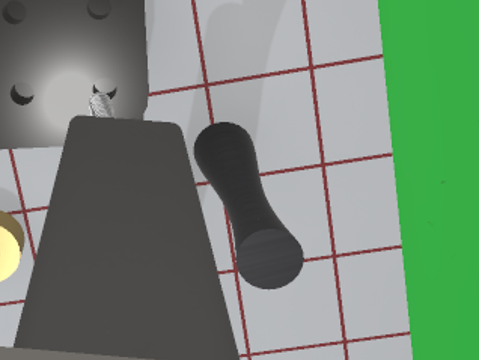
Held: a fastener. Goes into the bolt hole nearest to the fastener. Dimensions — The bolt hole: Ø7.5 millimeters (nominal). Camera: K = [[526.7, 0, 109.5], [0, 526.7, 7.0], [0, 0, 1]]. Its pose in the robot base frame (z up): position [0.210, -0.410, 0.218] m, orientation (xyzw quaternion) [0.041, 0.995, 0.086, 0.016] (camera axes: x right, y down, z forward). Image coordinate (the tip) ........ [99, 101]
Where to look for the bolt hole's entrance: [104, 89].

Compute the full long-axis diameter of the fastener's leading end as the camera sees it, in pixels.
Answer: 21 px
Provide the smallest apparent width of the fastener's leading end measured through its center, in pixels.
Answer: 20 px
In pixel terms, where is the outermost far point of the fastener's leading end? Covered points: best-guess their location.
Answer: [98, 111]
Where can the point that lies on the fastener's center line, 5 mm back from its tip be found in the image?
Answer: [101, 109]
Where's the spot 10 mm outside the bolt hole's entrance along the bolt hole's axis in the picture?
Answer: [103, 100]
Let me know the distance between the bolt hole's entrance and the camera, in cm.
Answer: 16.5 cm
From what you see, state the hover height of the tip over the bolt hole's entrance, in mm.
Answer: 21.0 mm
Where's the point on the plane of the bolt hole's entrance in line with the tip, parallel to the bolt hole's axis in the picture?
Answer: [102, 78]
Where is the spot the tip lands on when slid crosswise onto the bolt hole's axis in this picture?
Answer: [101, 114]
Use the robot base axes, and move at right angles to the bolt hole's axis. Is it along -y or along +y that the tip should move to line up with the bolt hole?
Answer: +y
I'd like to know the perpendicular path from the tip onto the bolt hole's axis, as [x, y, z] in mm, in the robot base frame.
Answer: [-0.2, 3.7, 0.0]
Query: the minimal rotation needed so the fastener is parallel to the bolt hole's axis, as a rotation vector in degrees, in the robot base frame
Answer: [4, 8, 0]
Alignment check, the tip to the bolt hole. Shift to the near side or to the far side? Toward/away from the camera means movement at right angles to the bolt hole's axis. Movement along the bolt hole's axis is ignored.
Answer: Far side
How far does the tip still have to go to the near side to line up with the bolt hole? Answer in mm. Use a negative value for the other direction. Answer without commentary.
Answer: -3.6
